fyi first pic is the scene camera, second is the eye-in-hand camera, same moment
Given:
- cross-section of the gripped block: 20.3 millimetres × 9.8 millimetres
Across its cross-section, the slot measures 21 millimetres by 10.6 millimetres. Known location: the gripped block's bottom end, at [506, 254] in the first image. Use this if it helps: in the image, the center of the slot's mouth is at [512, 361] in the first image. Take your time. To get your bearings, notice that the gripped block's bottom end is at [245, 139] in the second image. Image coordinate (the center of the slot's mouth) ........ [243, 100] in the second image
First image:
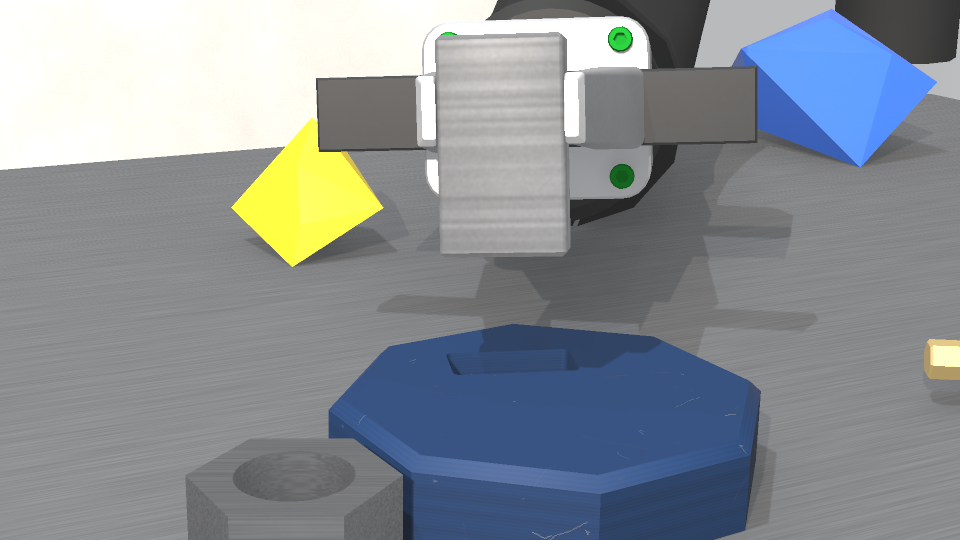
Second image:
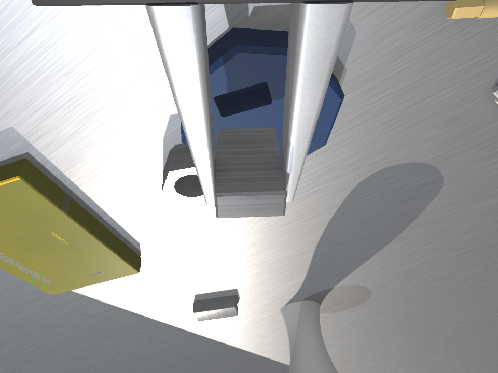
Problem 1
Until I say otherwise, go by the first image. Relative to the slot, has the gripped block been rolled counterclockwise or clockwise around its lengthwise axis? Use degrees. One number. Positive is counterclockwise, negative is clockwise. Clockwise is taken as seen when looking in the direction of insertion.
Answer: -16
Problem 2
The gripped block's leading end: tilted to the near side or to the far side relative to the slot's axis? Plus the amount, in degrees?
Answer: Near side, 10°
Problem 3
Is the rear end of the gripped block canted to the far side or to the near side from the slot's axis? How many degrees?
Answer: Far side, 10°
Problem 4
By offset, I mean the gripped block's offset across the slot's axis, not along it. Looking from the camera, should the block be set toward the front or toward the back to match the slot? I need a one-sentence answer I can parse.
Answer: It should be set toward the back.
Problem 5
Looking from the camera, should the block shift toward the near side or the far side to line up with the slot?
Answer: Far side
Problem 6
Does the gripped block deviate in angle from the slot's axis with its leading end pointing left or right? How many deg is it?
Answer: Right, 2°
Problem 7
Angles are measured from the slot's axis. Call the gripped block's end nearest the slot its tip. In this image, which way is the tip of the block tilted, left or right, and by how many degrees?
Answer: Right, 2 degrees
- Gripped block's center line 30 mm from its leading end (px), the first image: [502, 67]
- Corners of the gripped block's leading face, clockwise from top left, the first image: [445, 257], [452, 252], [566, 251], [562, 256]
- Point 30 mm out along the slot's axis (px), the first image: [516, 185]
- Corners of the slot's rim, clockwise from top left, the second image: [213, 97], [266, 81], [273, 103], [221, 117]
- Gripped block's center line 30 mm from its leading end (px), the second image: [250, 195]
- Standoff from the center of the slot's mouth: 19.2 mm
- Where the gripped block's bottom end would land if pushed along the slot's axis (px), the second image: [240, 105]
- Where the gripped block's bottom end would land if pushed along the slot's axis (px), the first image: [504, 366]
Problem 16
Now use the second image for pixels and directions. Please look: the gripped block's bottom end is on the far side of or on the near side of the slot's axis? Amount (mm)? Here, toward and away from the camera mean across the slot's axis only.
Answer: Far side, 2.3 mm
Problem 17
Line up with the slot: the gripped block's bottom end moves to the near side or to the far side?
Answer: Near side
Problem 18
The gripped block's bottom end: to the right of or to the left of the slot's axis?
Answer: Left
